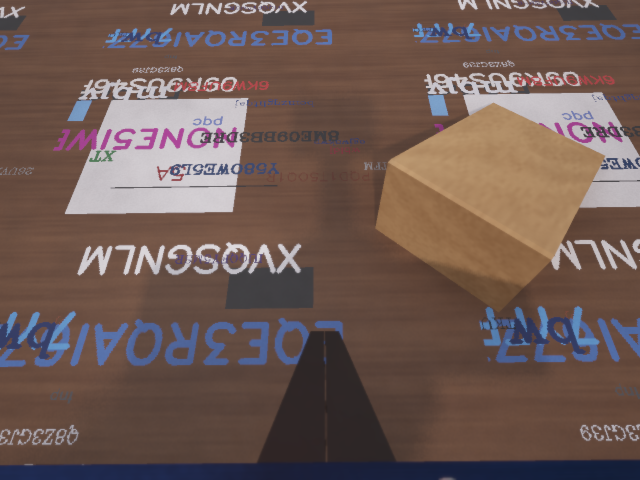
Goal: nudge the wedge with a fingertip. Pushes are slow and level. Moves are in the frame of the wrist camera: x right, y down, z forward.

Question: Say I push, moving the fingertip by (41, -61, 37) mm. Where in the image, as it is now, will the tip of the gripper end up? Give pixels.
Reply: (434, 152)

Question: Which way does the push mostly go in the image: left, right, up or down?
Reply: up

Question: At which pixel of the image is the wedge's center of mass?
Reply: (489, 192)

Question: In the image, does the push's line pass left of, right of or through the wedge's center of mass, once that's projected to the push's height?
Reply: Left of it

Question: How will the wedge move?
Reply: It slides, and turns clockwise by about 20° (seen from above).

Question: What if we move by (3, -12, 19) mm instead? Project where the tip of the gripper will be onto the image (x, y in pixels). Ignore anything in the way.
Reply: (334, 291)
